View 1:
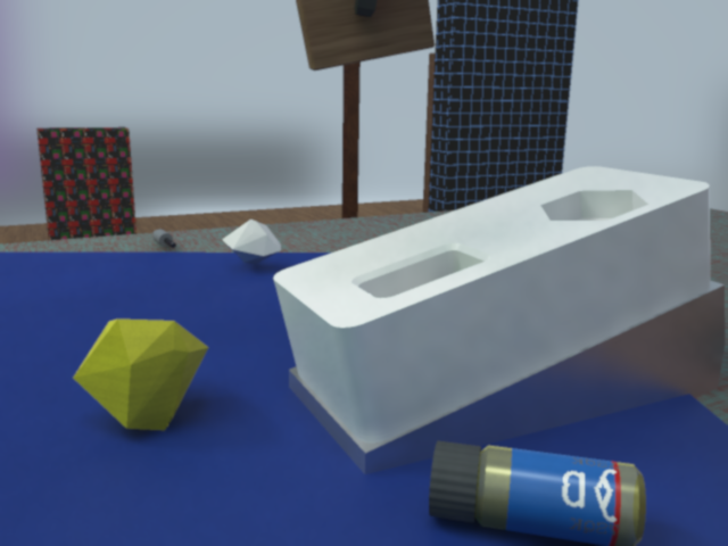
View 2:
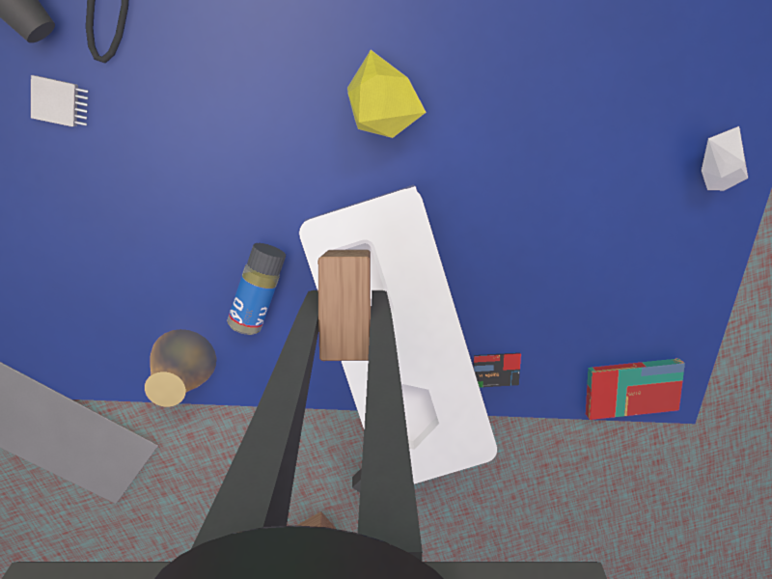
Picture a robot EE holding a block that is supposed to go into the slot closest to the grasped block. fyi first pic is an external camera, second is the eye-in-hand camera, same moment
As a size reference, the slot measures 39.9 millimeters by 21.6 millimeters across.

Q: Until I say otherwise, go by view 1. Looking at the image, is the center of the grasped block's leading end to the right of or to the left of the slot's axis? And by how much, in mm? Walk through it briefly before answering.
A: Leading end at (370, 58), slot at (420, 268)
Gap along the axis ≈ 69.1 mm
Pushed straight in, it lands at (409, 273)
Its miss has a component of 11.4 px to the left
Scale that way ≈ 3.01 px/mm
Offset = 11.4 / 3.01 = 3.8 mm
So: left, 3.8 mm
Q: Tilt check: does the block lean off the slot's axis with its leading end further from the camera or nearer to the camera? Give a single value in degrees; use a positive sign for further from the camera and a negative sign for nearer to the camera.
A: -2
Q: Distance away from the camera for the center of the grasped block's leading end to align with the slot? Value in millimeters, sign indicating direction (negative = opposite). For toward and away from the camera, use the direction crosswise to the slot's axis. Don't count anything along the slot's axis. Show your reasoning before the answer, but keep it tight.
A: Leading end at (370, 58), slot at (420, 268)
Gap along the axis ≈ 69.1 mm
Pushed straight in, it lands at (409, 273)
Its miss has a component of 2.4 px nearer to the camera
Scale that way ≈ 1.1 px/mm
Offset = 2.4 / 1.1 = 2.2 mm
So: 2.2
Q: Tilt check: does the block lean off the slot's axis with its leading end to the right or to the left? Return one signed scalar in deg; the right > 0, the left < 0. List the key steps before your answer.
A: Leading end at (370, 58)
10 mm back along its center line: (364, 23)
If it were straight, that would be at (364, 23)
The difference has a component of 0.4 px to the right
At about 3.45 px/mm, that's 0.4 / 3.45 = 0.1 mm
Its back end leans asin(0.1 / 10) = 1° that way, so its leading end points to the left
So: -1
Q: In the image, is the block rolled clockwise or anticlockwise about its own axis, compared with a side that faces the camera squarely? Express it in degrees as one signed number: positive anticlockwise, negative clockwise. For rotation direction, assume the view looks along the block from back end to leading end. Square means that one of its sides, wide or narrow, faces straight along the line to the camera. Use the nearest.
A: 9
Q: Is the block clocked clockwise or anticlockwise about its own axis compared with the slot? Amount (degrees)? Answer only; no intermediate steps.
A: clockwise, 17°
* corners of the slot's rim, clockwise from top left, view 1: (354, 279), (452, 243), (488, 257), (383, 297)
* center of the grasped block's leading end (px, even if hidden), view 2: (348, 294)
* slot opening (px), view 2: (361, 284)
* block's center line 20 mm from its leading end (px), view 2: (346, 302)
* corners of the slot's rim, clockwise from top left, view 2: (329, 254), (369, 241), (391, 314), (353, 326)
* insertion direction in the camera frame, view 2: [0.00, -0.13, 0.99]
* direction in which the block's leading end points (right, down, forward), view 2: [-0.02, -0.14, 0.99]
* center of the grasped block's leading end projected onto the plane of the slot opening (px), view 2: (357, 276)
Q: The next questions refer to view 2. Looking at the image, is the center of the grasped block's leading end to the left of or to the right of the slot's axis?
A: left
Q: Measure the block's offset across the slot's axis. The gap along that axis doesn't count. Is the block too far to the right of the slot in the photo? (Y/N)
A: N
